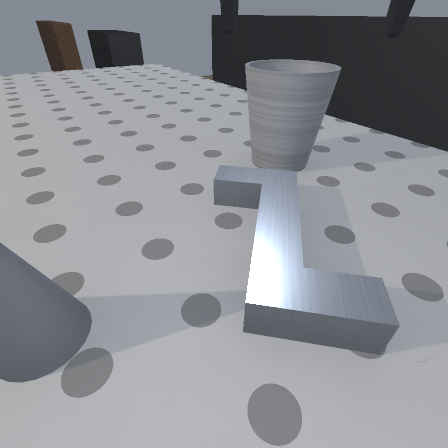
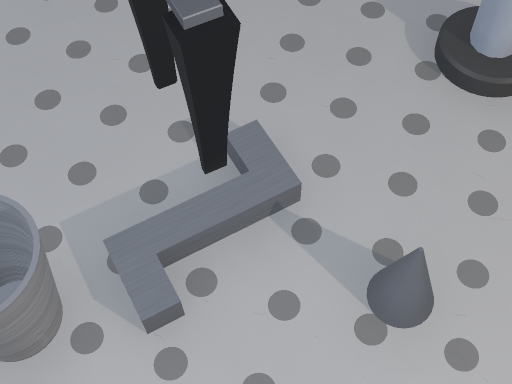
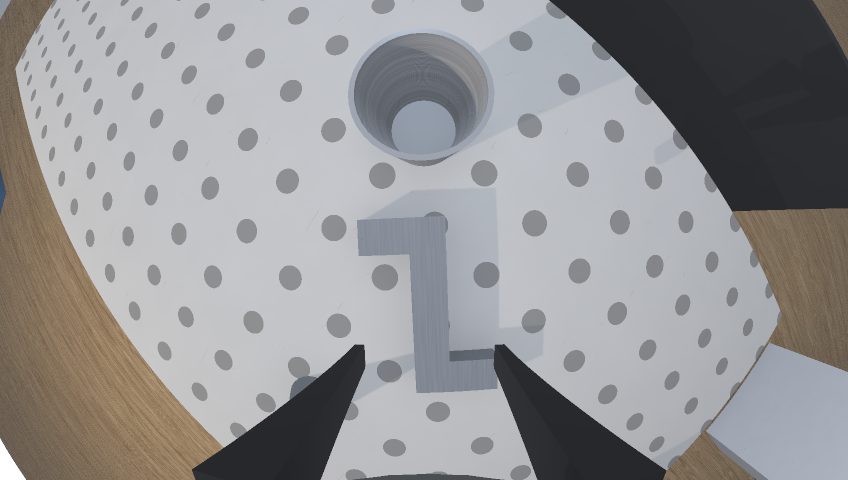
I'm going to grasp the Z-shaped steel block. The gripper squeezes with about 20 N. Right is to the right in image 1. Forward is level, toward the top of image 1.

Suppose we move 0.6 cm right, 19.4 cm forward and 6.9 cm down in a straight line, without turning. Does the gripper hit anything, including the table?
Yes
